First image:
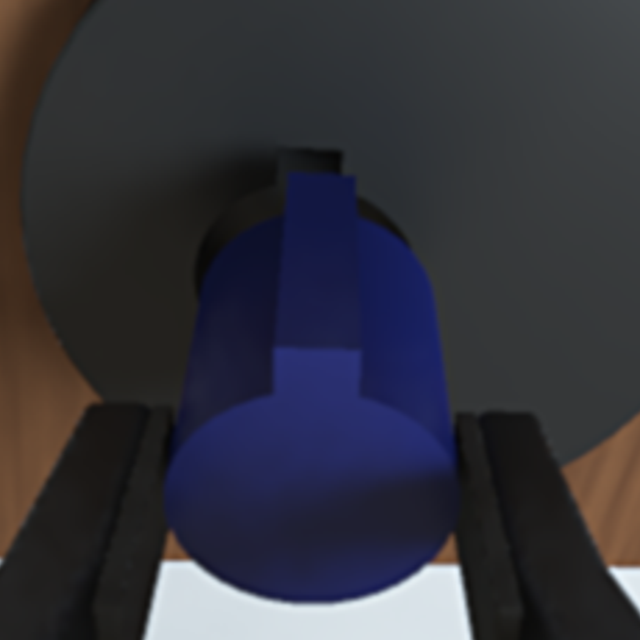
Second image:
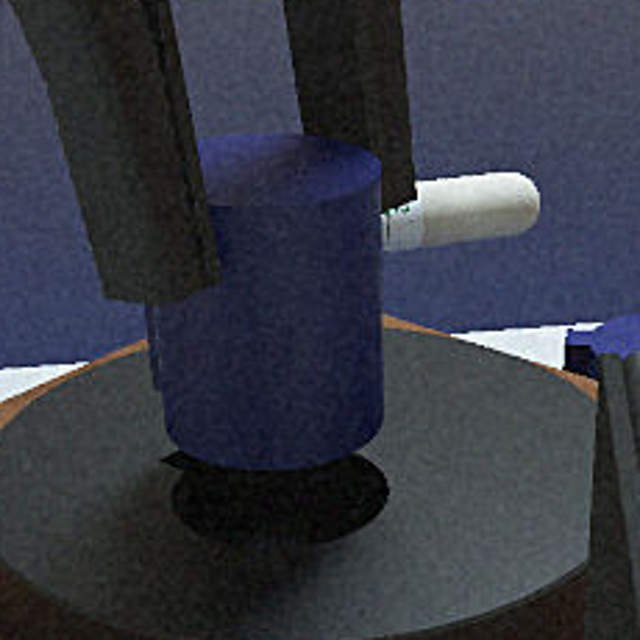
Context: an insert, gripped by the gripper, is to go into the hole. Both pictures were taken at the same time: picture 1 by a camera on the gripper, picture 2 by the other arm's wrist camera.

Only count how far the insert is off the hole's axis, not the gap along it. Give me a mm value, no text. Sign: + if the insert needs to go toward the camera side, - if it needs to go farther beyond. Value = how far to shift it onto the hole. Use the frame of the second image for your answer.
2.8
